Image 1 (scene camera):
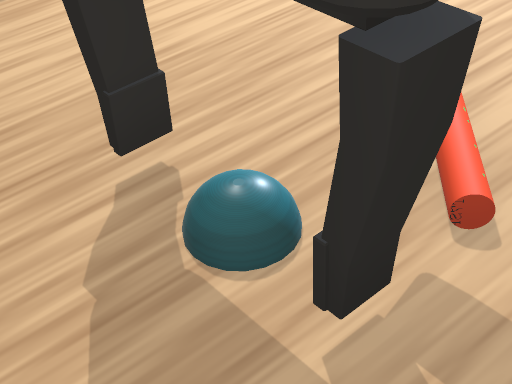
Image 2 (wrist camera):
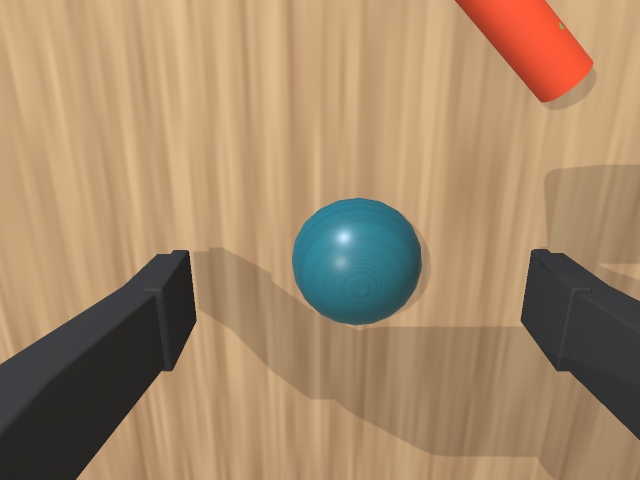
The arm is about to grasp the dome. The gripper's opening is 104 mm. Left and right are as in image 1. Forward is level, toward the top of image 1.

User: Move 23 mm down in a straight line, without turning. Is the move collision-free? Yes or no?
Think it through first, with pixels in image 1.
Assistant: Path of the gripper's tip: (232, 204) to (237, 253)
Height above the table: 13 mm to -10 mm
After 15 mm, a finger hits the table at (376, 301).
Answer: No
